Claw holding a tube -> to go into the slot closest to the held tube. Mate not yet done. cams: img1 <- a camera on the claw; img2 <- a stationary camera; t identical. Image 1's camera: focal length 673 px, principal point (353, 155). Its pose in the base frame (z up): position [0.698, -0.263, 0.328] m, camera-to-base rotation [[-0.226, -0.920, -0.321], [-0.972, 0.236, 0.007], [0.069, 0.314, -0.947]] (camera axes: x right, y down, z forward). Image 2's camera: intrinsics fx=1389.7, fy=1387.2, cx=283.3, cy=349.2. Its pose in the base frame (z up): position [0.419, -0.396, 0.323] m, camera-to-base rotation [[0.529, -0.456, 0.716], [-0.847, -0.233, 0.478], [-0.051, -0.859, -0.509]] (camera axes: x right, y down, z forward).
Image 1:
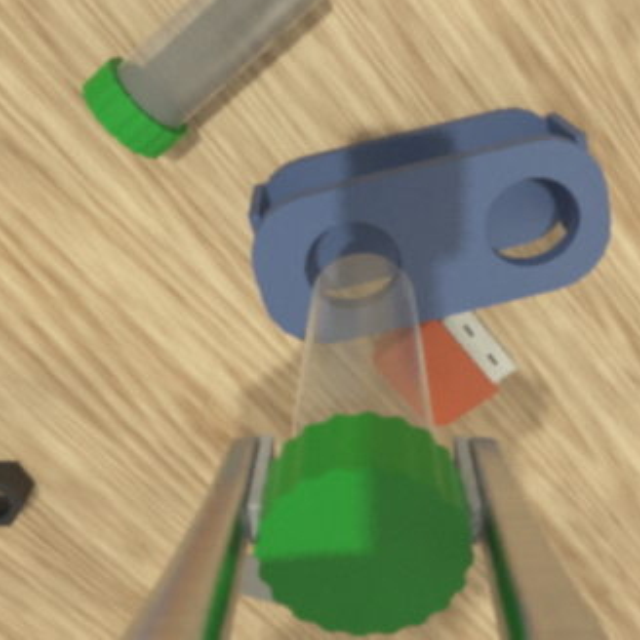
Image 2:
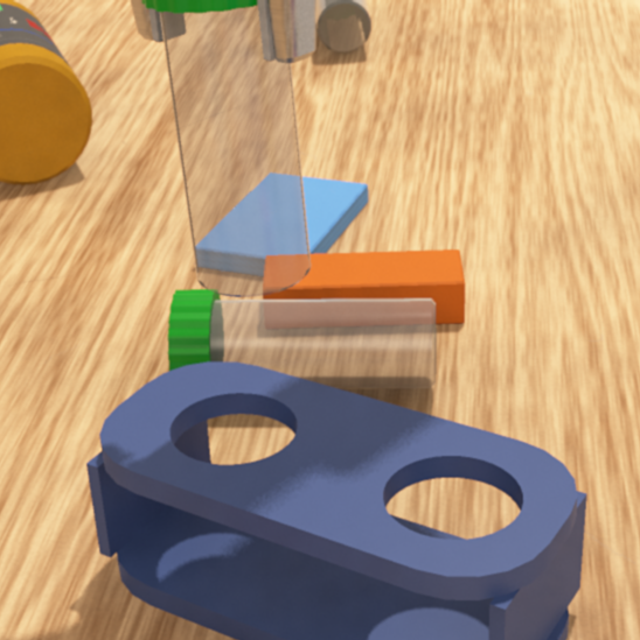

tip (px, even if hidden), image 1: (362, 297)
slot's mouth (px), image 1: (353, 266)
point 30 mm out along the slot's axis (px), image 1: (362, 327)
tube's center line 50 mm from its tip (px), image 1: (363, 464)
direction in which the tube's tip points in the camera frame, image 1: [0.01, -0.30, 0.95]
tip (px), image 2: (254, 275)
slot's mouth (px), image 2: (233, 427)
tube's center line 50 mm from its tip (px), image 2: (224, 25)
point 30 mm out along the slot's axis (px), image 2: (222, 300)
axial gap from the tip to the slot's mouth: 31.9 mm
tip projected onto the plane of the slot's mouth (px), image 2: (263, 409)
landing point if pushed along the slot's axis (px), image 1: (353, 236)
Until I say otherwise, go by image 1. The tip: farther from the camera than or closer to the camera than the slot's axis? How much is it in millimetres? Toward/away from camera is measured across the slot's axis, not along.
closer, 8.7 mm
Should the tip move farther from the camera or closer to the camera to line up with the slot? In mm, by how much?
farther, 8.7 mm
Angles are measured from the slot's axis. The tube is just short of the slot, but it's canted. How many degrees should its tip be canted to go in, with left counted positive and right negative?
+4°
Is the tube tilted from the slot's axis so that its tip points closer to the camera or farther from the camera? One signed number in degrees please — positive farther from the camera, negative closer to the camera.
+1
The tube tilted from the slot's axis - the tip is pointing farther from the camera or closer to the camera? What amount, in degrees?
farther, 1°
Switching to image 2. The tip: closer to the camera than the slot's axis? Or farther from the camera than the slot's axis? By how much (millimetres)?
farther, 5.9 mm
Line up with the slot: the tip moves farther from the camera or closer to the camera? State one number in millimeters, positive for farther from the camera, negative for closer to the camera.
-5.9
